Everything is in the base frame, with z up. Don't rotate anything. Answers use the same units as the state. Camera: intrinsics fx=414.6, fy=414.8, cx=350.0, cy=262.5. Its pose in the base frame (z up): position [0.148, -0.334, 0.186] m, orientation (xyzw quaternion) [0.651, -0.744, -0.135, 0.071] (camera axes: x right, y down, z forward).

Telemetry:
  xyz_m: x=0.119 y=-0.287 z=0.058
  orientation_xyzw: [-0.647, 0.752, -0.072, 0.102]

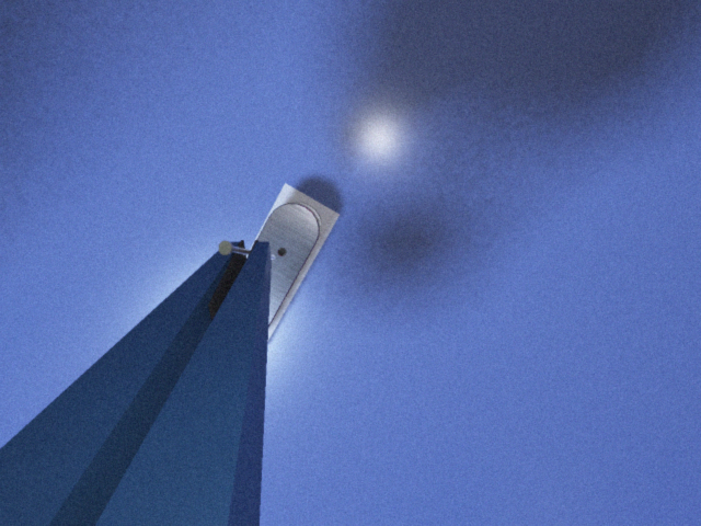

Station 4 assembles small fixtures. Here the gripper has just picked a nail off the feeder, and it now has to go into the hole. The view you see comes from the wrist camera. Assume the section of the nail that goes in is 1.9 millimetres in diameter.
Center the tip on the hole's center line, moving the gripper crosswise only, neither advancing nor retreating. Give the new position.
x=0.118 y=-0.285 z=0.058
